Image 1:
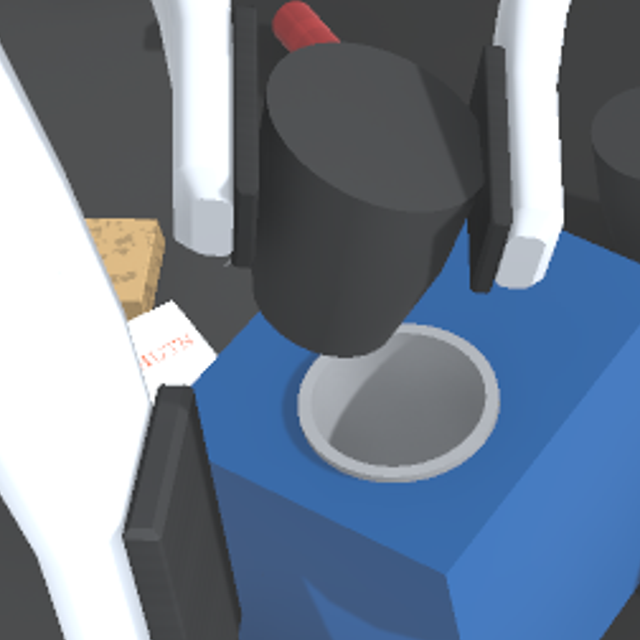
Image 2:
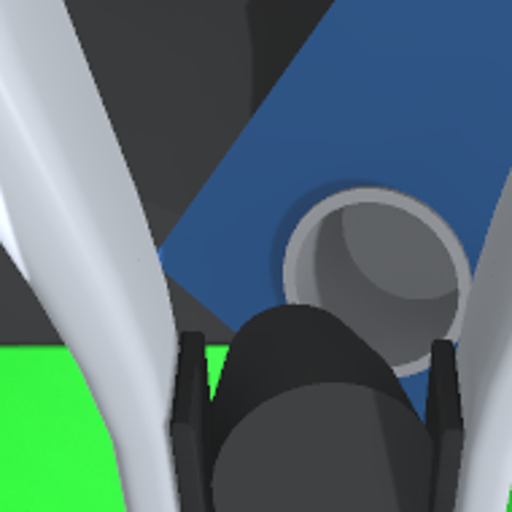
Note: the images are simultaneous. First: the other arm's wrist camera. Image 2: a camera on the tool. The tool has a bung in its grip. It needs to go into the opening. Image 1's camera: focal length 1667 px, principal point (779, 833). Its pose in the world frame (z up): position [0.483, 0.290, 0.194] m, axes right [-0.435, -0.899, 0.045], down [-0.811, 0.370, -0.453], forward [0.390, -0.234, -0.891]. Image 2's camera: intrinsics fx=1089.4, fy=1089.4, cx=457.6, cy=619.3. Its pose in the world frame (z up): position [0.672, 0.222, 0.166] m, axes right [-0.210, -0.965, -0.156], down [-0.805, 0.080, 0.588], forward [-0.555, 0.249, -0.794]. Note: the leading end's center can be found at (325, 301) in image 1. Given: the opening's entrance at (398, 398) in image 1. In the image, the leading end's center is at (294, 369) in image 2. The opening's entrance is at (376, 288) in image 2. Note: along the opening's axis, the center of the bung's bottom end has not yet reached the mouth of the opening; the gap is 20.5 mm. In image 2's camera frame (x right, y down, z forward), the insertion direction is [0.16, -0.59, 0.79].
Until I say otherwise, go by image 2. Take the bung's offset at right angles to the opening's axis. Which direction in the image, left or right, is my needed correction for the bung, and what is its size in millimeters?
Right, 5 mm
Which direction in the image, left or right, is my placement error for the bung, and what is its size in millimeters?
Left, 5 mm
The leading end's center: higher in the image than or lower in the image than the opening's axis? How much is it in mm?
Lower, 3 mm
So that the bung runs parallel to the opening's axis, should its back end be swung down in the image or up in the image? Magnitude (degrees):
Up, 3°
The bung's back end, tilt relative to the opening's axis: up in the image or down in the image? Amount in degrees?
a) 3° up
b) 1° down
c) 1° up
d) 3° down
d
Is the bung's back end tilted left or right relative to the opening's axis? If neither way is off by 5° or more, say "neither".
Right
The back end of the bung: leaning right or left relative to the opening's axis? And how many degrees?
Right, 23°
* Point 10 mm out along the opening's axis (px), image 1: (385, 341)
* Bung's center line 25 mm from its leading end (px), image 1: (378, 133)
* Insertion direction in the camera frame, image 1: [-0.05, 0.45, 0.89]
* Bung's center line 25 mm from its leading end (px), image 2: (326, 481)
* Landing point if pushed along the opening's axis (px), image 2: (336, 306)
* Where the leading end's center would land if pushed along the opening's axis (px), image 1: (357, 421)
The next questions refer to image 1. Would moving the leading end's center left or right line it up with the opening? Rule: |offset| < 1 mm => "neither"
Right
